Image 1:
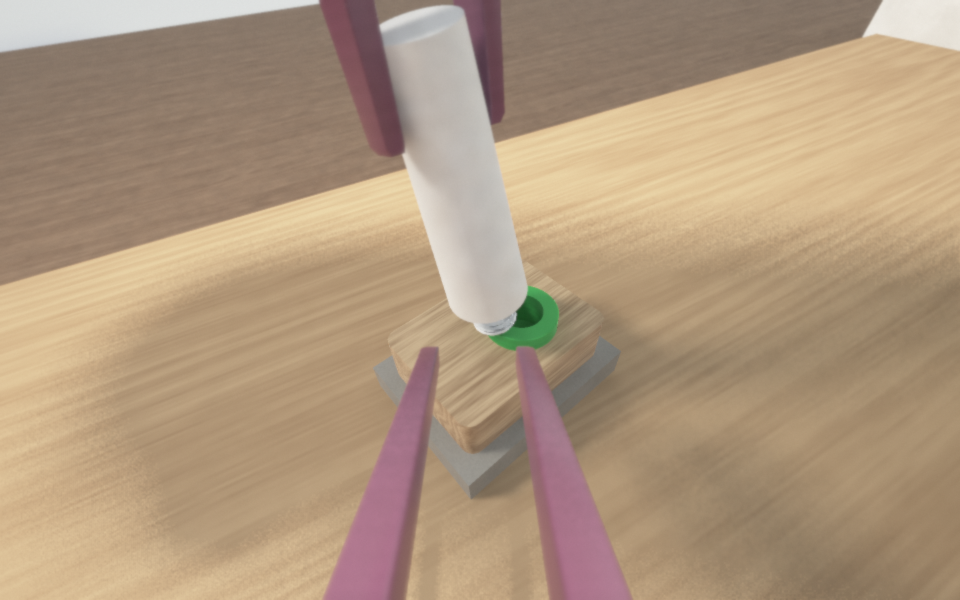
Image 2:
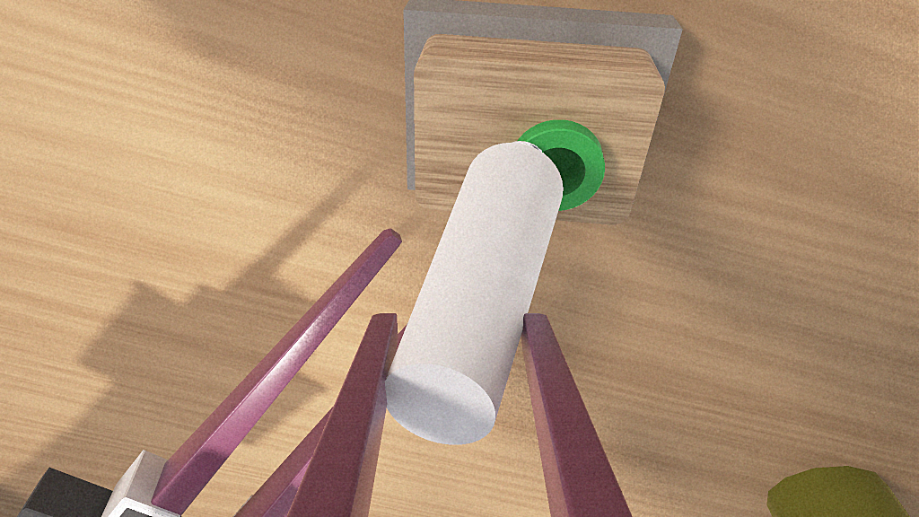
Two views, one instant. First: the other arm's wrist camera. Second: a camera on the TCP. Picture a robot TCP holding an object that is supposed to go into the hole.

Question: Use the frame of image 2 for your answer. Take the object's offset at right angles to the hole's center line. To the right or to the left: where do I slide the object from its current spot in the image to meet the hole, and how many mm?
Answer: To the right, 10.2 mm
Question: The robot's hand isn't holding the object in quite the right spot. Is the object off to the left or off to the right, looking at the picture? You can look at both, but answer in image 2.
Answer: It's off to the left.
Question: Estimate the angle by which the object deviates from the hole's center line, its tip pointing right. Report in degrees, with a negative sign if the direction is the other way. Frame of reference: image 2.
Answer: 8
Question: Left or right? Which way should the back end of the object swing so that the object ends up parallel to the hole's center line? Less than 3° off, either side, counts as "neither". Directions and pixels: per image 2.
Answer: Right
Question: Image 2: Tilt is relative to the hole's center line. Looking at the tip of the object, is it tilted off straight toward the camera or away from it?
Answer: Away
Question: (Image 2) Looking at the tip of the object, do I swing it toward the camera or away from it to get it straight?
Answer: Toward
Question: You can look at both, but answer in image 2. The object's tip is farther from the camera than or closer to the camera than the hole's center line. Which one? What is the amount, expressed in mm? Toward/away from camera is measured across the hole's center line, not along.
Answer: Closer, 4.3 mm
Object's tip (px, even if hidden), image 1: (494, 318)
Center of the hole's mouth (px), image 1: (521, 310)
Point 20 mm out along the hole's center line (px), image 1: (523, 270)
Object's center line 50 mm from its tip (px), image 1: (463, 203)
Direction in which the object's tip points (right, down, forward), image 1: [0.20, 0.62, 0.76]
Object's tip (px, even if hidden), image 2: (521, 165)
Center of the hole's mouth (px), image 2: (556, 172)
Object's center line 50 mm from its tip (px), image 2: (487, 263)
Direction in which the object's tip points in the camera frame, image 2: [0.24, -0.56, 0.79]
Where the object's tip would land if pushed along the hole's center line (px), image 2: (521, 162)
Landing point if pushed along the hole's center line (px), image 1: (494, 321)
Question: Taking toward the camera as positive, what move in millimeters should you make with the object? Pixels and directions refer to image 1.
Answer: -5.6 mm
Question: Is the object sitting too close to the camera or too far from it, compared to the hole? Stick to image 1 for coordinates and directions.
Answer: Too close
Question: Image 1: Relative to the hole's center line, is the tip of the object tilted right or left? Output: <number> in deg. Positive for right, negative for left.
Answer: 9
